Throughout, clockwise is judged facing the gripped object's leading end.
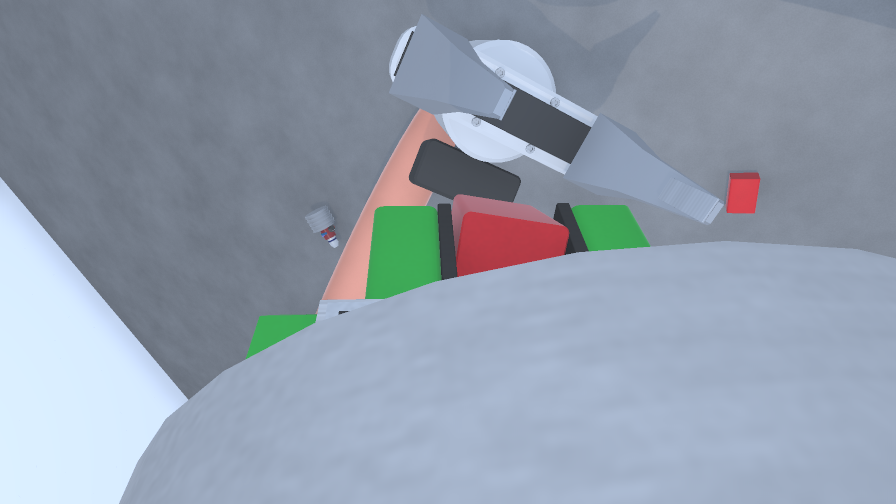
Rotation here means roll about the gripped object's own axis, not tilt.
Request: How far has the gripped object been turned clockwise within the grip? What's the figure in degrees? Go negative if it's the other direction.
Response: -9
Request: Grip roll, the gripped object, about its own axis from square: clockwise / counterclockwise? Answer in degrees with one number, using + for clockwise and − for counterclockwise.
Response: -9
